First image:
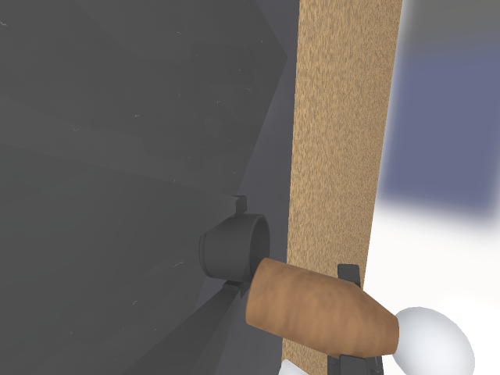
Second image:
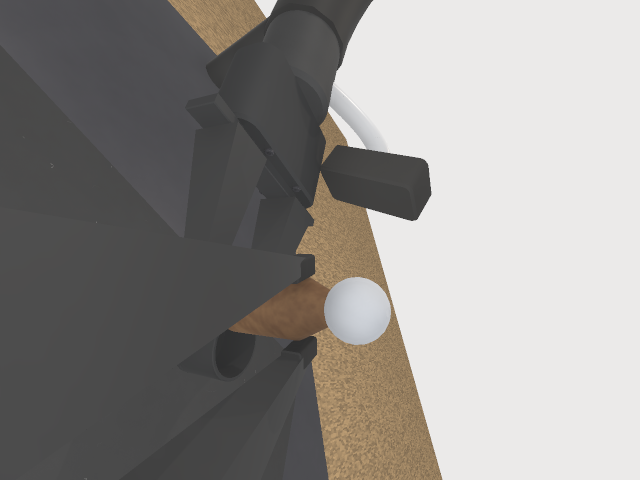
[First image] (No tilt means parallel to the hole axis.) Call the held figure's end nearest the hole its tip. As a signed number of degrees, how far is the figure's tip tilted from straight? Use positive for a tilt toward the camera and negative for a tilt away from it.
+6°
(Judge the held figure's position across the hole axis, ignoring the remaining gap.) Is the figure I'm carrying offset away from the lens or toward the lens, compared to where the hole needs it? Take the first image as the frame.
It's offset toward the lens.
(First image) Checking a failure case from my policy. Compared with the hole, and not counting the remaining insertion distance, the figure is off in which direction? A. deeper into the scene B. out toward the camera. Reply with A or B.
B
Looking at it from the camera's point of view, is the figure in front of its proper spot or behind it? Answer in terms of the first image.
front
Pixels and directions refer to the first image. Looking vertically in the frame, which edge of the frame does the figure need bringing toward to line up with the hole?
The top edge
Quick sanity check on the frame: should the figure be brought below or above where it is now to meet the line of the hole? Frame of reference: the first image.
Above
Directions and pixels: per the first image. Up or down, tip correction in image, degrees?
Down 10°
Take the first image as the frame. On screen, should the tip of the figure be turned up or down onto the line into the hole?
down
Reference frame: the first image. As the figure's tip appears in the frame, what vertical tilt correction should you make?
Tip tilted down
